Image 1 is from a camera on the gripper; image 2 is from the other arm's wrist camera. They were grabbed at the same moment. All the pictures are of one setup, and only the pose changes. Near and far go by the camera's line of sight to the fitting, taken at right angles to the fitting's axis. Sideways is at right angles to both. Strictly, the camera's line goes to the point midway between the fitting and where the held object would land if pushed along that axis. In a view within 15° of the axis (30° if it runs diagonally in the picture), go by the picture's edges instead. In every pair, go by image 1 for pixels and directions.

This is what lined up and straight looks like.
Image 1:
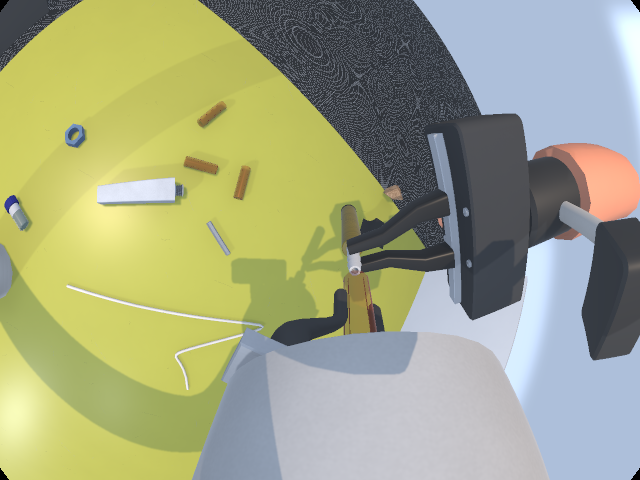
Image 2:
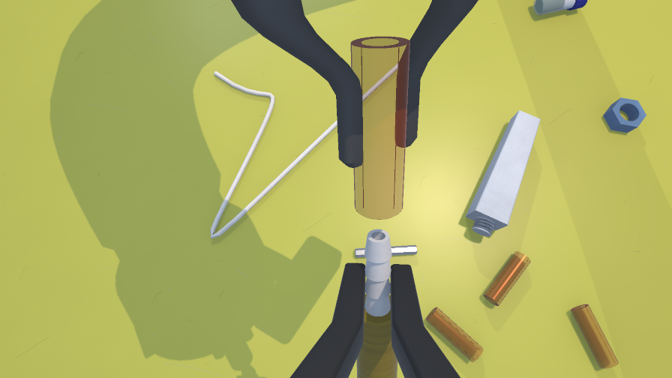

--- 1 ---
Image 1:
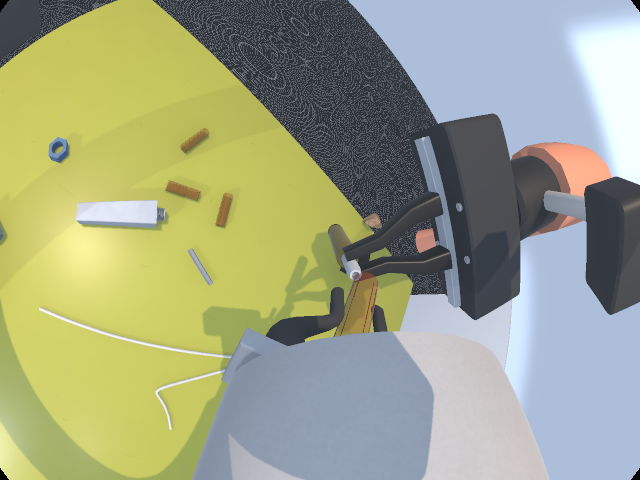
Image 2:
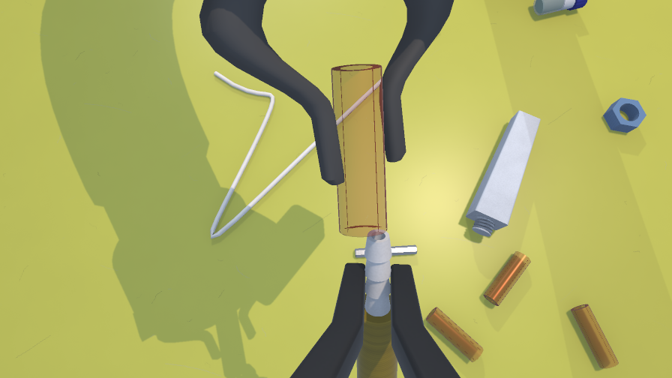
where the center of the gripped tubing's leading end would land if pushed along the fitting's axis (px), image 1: [364, 279]
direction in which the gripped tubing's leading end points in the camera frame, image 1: [0.30, -0.39, 0.87]

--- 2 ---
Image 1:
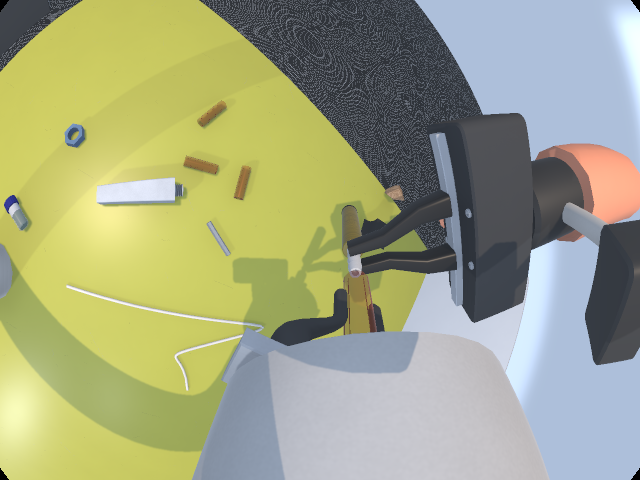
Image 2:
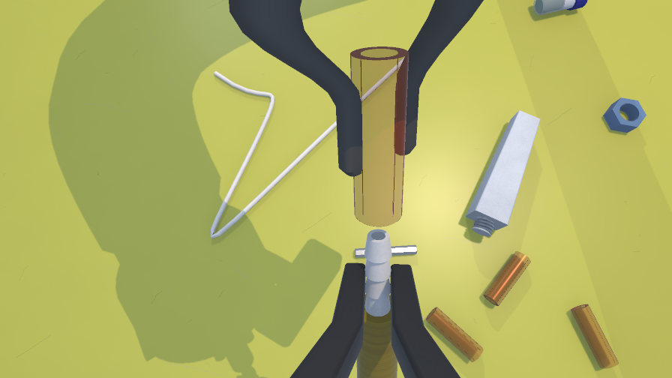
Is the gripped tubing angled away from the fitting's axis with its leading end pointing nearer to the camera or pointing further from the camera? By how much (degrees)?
0 deg
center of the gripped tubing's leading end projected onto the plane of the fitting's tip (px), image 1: [355, 273]
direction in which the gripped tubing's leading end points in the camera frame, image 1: [0.07, -0.41, 0.91]

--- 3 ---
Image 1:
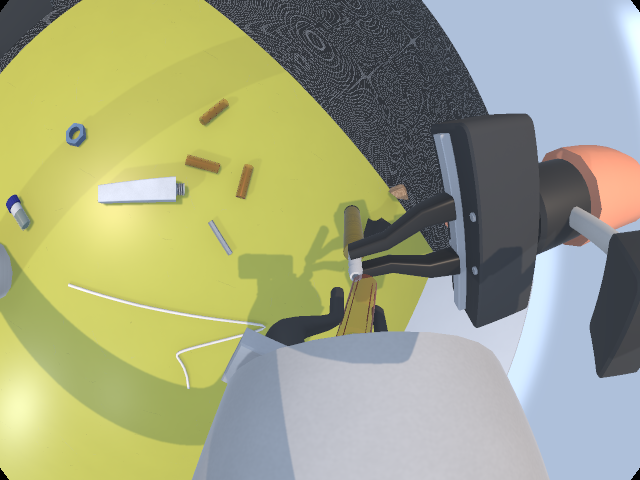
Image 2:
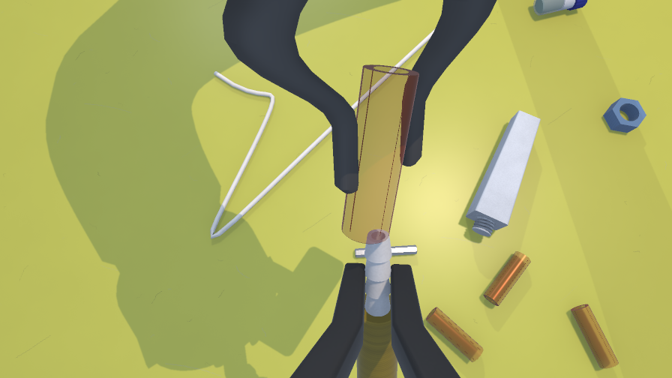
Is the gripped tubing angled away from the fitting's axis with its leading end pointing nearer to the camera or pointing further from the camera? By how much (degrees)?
further, 7 deg
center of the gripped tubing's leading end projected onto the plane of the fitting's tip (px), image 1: [364, 280]
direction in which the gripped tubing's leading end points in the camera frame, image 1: [0.25, -0.32, 0.91]

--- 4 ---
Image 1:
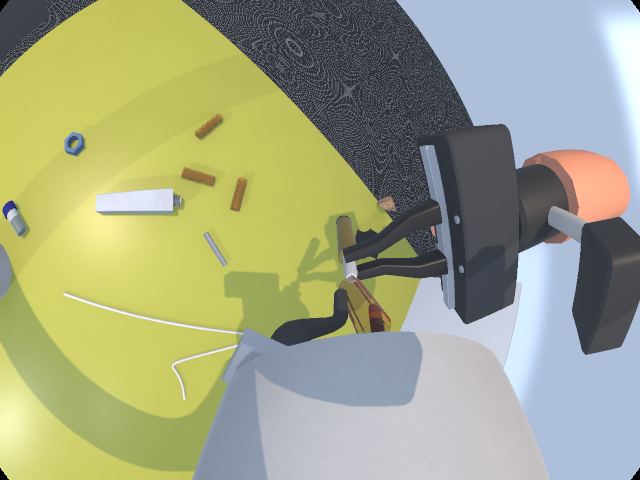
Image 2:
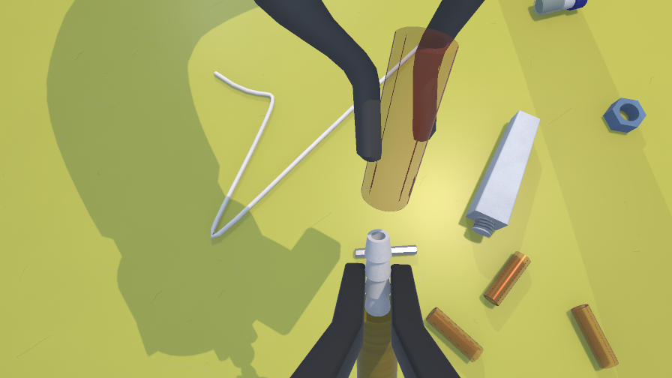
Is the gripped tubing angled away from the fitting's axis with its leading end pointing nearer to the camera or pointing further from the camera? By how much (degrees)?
further, 12 deg
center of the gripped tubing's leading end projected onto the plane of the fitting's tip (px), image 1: [349, 276]
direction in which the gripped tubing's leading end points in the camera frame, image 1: [-0.08, -0.14, 0.99]

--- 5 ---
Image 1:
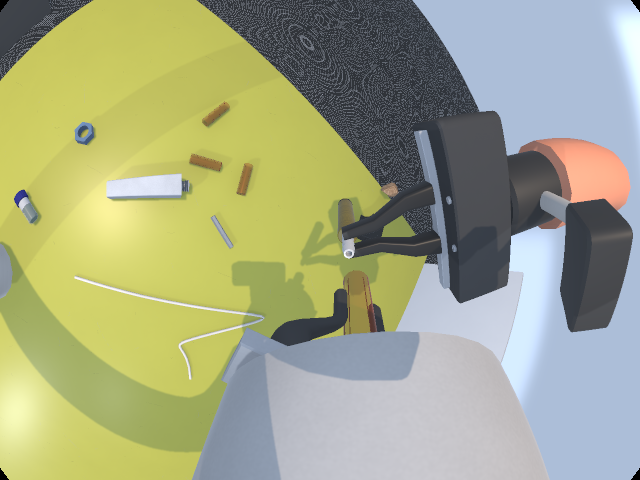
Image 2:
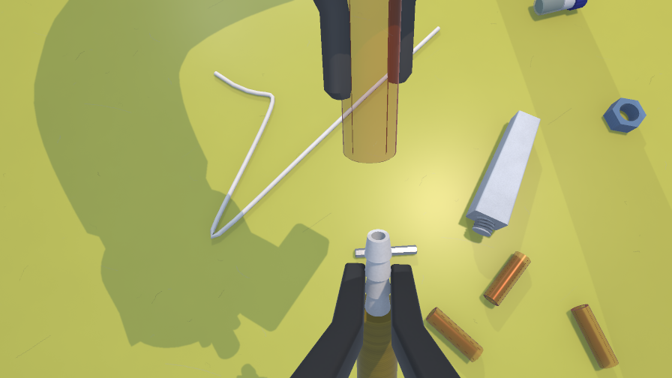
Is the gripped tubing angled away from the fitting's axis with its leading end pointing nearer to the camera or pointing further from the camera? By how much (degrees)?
0 deg
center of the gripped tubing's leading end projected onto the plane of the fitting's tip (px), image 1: [353, 256]
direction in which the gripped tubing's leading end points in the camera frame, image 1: [0.07, -0.40, 0.91]
